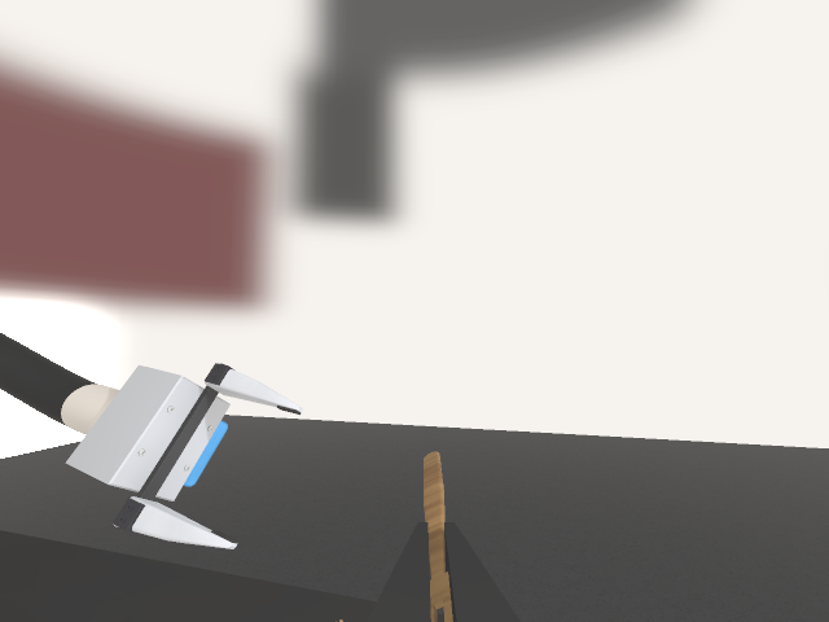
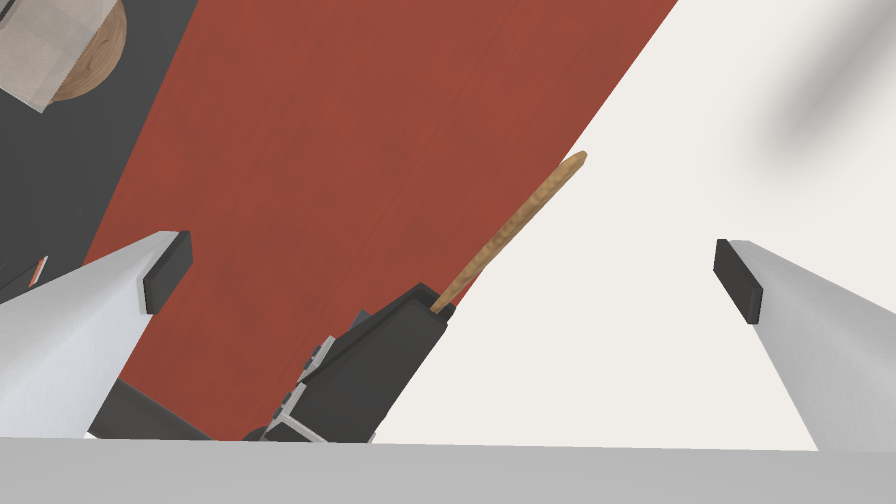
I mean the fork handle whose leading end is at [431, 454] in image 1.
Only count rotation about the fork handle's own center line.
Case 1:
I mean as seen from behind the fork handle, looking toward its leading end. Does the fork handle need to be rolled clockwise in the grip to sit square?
yes

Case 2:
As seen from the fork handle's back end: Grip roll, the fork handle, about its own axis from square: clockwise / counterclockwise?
counterclockwise

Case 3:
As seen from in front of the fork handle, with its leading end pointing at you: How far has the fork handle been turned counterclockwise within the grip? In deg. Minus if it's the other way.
-25

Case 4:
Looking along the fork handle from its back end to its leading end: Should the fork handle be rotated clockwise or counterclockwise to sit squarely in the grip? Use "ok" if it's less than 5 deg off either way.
clockwise
